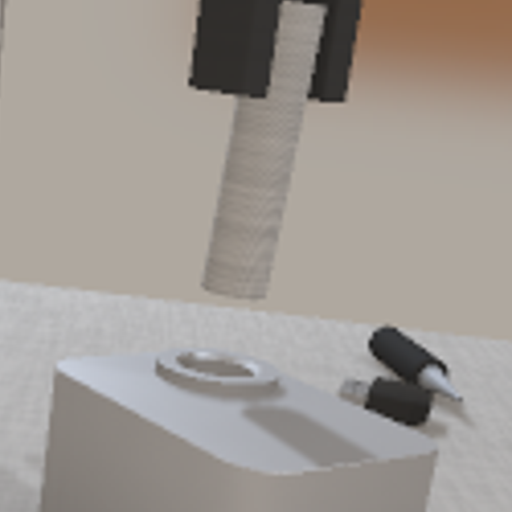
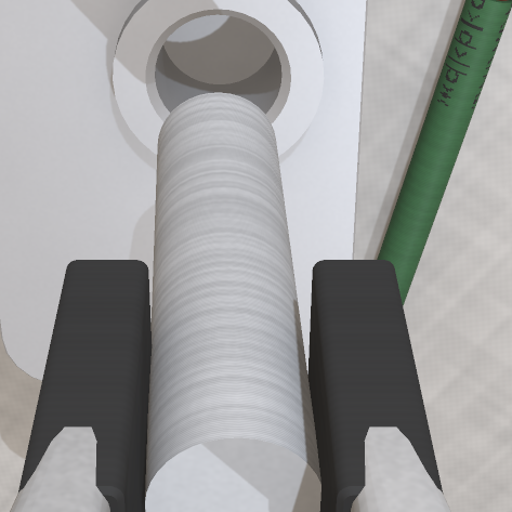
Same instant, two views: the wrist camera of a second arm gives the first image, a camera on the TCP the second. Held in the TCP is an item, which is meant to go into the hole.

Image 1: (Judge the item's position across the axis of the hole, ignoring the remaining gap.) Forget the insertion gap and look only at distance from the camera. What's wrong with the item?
Too close to the camera.
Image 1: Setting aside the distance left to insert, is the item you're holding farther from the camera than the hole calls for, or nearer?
Nearer
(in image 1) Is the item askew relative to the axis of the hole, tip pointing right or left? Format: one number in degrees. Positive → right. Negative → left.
-3
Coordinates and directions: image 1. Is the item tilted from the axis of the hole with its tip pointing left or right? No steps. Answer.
left
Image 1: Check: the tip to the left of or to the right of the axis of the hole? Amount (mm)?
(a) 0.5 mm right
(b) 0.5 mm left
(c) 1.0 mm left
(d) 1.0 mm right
d
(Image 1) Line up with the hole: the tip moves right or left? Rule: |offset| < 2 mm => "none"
none
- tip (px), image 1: (233, 291)
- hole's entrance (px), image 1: (218, 364)
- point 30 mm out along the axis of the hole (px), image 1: (235, 247)
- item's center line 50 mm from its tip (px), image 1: (274, 84)
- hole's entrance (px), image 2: (218, 79)
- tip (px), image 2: (217, 146)
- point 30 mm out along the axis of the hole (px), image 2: (216, 172)
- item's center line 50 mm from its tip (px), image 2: (228, 376)
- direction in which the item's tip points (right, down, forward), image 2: [-0.03, -0.57, 0.82]
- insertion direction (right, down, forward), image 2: [0.00, -0.54, 0.84]
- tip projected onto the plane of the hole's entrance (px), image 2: (218, 89)
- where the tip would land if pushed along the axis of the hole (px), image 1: (221, 366)
